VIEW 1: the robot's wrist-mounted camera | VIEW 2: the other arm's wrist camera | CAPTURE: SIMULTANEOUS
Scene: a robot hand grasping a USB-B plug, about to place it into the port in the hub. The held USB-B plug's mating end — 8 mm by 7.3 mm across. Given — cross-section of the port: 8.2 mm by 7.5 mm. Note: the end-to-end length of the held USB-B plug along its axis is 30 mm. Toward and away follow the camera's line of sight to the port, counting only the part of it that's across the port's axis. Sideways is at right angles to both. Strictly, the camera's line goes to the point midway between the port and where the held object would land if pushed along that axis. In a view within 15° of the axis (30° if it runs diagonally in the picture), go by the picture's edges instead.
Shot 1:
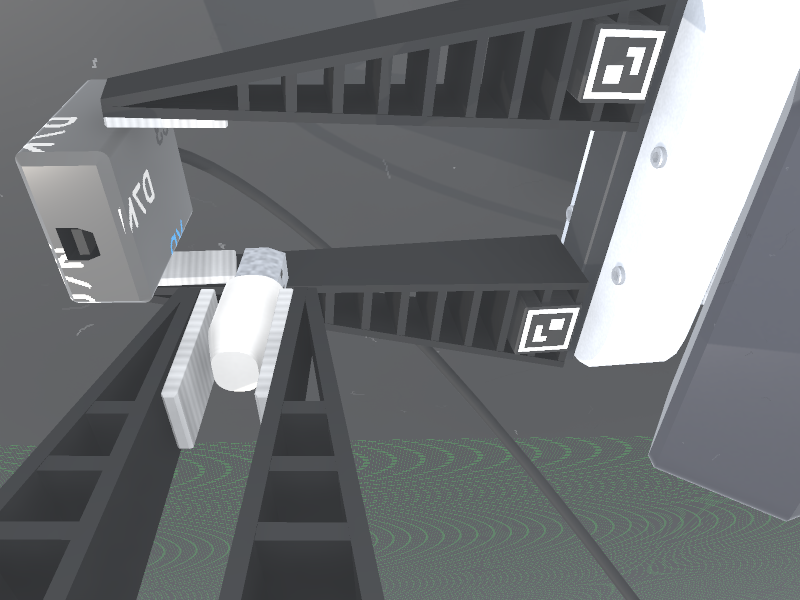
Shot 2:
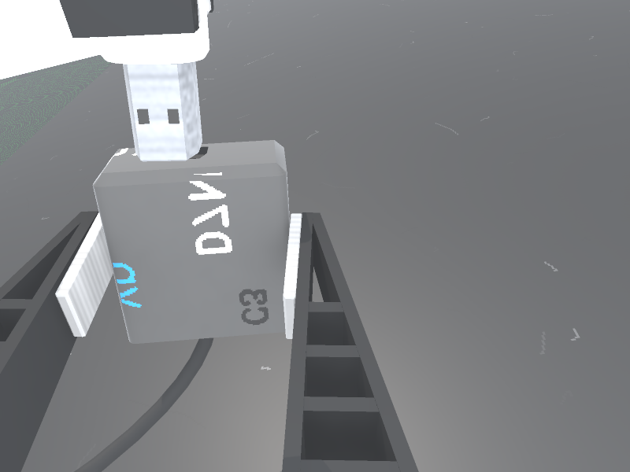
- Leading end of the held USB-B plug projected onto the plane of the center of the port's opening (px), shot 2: (184, 250)

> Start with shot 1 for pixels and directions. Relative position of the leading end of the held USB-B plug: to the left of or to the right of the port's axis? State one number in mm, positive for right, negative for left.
34.2

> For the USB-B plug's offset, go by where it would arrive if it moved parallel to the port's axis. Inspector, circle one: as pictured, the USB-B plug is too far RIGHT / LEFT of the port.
Right
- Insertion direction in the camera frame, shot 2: [0.03, 0.89, 0.46]
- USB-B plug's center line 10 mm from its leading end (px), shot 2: (159, 73)

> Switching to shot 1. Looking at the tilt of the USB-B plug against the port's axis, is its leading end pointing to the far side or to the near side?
Far side

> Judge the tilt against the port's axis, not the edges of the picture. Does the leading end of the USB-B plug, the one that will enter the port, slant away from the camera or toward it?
away
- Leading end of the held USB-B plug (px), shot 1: (267, 264)
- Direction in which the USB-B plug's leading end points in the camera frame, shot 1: [0.01, -0.59, 0.81]
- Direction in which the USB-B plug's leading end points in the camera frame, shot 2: [-0.01, 0.89, 0.46]
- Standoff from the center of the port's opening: 14.7 mm

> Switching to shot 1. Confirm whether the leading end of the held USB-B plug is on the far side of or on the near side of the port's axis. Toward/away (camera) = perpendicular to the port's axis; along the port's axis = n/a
Near side
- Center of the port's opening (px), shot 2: (187, 153)
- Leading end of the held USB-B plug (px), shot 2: (168, 152)
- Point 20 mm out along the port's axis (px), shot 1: (40, 303)
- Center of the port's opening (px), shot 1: (79, 244)
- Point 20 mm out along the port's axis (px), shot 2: (173, 54)
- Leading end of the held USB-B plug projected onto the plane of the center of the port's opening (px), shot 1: (279, 223)

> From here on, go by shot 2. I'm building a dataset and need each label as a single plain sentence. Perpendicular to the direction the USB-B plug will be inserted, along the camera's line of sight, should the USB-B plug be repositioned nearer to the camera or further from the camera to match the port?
It should be repositioned further from the camera.

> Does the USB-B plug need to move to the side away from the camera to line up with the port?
Yes
